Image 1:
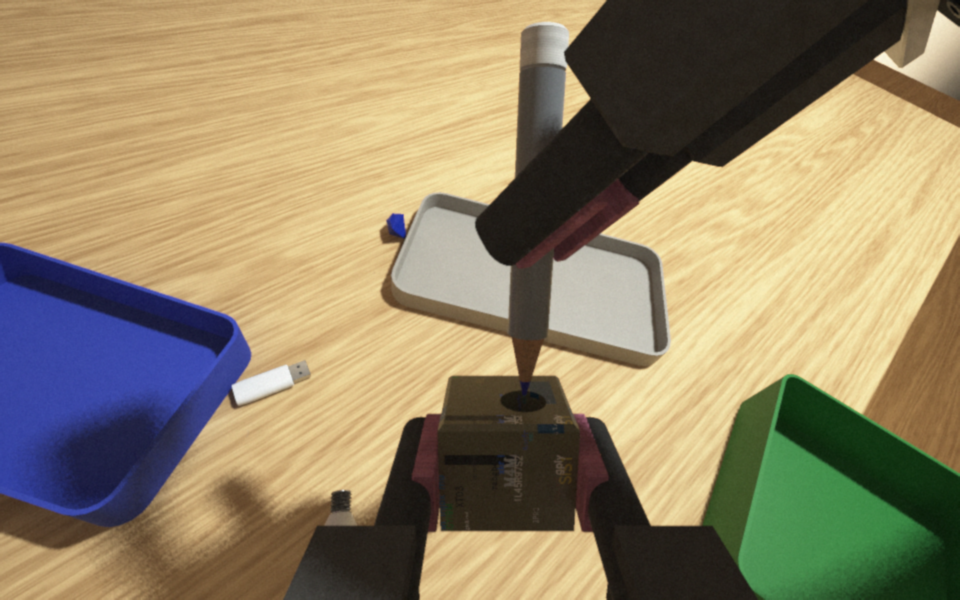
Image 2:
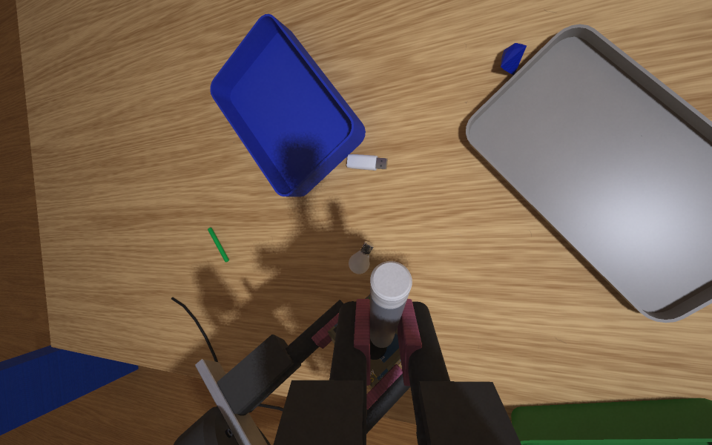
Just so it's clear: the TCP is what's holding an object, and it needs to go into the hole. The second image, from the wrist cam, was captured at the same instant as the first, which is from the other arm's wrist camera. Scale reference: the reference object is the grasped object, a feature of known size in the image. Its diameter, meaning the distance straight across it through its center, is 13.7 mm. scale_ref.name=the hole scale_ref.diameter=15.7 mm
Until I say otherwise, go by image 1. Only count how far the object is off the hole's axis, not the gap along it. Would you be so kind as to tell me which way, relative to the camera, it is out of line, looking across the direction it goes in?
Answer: Away from the camera
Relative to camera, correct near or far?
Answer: Near
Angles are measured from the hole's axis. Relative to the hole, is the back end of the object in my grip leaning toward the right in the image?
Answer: Yes
